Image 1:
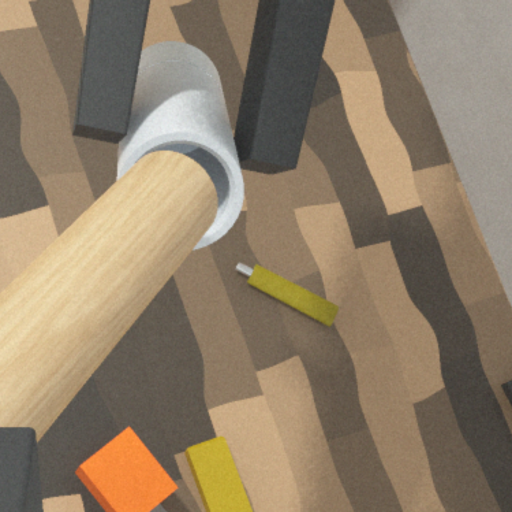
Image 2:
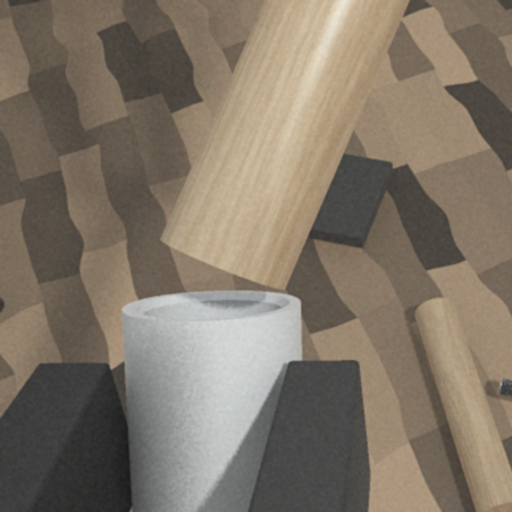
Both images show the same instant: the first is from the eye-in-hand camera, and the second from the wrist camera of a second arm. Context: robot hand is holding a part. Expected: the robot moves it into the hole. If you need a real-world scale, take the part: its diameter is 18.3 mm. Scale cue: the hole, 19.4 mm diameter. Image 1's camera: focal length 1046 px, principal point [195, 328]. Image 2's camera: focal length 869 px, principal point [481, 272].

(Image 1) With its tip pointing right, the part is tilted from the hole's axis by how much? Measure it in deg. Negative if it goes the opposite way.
25
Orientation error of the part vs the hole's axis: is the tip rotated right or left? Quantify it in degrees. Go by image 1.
25 deg right
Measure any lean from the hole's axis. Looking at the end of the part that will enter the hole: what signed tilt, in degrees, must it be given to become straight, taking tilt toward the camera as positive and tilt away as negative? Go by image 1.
-2°
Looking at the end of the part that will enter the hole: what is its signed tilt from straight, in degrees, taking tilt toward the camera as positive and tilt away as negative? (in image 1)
2°
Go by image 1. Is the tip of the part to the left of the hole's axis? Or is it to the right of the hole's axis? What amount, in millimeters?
2 mm left
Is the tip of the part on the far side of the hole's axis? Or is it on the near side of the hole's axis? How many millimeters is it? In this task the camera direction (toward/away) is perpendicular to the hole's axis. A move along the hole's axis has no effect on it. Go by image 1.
2 mm to the near side
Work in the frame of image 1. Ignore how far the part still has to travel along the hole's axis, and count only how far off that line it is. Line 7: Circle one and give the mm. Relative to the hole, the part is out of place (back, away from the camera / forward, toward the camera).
Forward, toward the camera, 2 mm
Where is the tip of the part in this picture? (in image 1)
[172, 196]
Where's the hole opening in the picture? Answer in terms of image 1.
[180, 193]
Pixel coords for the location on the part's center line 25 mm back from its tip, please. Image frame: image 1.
[115, 258]
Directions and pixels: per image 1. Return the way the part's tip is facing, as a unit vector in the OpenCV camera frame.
[0.37, -0.52, 0.77]
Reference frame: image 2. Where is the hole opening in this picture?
[213, 304]
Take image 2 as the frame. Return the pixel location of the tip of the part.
[223, 264]
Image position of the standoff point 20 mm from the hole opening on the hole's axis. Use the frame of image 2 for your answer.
[208, 165]
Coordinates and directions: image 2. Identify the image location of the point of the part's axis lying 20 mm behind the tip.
[279, 135]
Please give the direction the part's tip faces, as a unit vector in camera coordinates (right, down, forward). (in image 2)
[-0.39, 0.92, -0.03]
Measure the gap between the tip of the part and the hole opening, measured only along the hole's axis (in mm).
6
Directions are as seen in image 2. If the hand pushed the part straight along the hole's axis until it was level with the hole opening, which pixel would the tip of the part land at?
[225, 306]
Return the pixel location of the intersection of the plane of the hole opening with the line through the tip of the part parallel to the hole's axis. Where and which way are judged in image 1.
[171, 184]
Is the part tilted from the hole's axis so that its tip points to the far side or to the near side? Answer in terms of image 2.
Near side
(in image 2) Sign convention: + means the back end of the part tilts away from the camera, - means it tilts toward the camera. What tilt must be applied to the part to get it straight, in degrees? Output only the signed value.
-3
